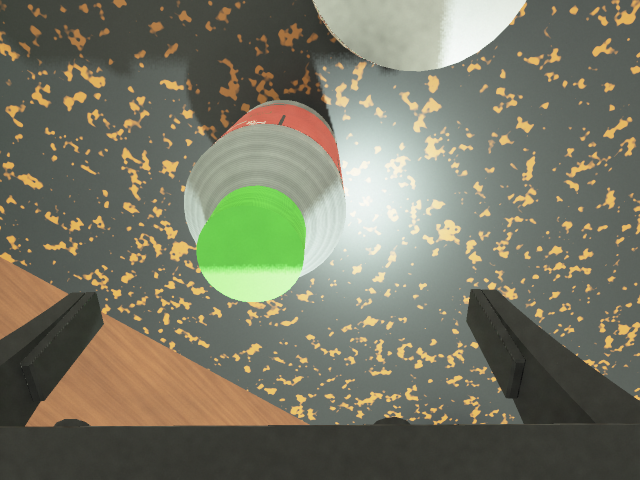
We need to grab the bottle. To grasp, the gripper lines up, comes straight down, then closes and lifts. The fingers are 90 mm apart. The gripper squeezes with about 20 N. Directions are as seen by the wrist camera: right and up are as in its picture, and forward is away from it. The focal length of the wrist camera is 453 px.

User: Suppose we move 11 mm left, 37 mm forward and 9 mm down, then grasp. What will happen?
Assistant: The fingers miss it, and close on air.

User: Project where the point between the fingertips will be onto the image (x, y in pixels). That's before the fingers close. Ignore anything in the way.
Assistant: (260, 317)
